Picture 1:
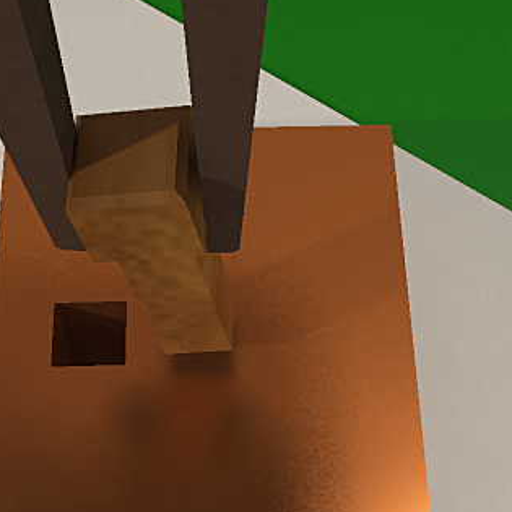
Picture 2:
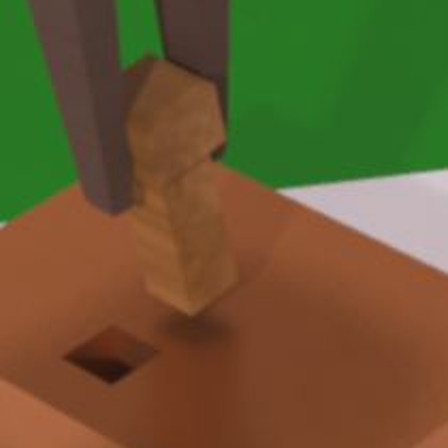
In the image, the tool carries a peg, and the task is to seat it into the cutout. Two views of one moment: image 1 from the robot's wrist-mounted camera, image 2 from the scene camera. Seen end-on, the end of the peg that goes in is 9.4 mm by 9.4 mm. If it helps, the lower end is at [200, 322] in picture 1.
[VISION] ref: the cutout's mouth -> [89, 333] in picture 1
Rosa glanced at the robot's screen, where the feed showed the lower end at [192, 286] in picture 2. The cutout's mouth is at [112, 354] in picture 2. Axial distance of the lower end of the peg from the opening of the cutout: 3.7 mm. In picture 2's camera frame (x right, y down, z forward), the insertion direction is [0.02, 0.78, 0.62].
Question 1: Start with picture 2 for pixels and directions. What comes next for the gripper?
Swing the peg's top 7.0° right and 5.6° farther from the camera, pivoting on its lower end. Twist it 2.7° counterclockwise, as seen from its top. Shift the peg 12.4 mm left and 10.2 mm closer to the camera. Then guide it straight in.

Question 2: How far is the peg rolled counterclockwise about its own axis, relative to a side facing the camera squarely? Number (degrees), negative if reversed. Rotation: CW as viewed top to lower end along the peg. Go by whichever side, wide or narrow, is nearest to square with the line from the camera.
35.2

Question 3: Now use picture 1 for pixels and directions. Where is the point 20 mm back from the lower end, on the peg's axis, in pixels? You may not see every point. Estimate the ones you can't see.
[164, 241]

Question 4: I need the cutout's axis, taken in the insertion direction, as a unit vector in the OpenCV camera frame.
[-0.02, 0.39, 0.92]

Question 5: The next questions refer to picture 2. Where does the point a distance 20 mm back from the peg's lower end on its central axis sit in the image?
[168, 180]

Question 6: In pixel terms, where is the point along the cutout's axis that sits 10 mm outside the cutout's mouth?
[106, 297]

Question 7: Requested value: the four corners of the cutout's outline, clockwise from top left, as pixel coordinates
[60, 357], [112, 324], [163, 351], [111, 385]

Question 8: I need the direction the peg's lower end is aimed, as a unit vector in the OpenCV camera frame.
[0.13, 0.70, 0.70]

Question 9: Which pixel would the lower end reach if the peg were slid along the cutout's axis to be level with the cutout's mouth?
[194, 307]

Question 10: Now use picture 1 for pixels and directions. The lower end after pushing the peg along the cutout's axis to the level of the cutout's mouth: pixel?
[201, 335]
